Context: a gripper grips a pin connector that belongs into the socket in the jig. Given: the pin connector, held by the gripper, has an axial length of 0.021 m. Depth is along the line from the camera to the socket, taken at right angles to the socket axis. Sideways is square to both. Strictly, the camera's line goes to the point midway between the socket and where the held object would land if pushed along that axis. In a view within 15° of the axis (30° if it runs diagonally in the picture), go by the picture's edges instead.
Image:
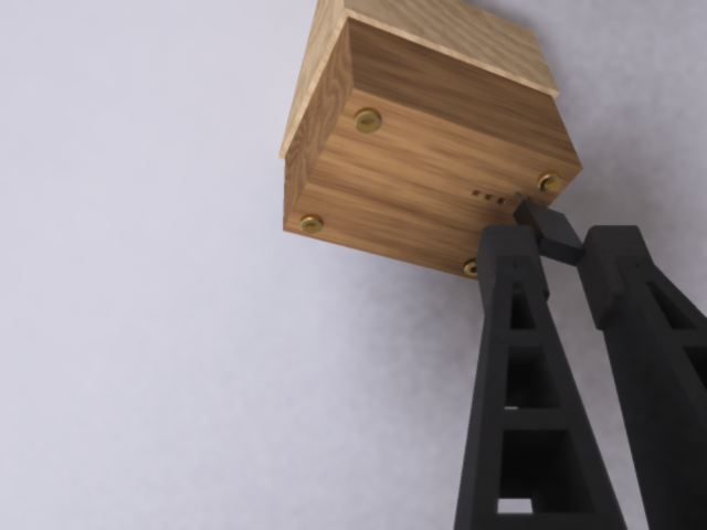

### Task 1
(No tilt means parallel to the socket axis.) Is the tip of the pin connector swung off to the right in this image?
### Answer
No.
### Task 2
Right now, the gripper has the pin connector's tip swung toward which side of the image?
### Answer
Left
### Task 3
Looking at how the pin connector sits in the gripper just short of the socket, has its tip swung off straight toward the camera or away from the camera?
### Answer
Its tip has swung 7.8° away from the camera.
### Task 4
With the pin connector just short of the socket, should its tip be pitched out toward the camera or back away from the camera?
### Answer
Out toward the camera
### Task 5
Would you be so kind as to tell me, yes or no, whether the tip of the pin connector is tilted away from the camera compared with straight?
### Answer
Yes
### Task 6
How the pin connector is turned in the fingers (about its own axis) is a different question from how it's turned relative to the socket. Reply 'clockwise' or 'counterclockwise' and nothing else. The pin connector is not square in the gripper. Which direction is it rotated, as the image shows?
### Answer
clockwise
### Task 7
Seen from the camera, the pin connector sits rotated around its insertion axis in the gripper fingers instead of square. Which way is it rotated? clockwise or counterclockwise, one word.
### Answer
clockwise
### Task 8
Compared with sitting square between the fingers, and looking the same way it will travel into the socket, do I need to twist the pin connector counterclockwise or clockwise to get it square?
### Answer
counterclockwise
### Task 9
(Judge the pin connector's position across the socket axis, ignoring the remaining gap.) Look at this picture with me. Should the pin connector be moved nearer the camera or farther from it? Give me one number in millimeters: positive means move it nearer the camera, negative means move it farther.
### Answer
+3.9 mm
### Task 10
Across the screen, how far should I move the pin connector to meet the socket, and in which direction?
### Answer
8.7 mm to the left
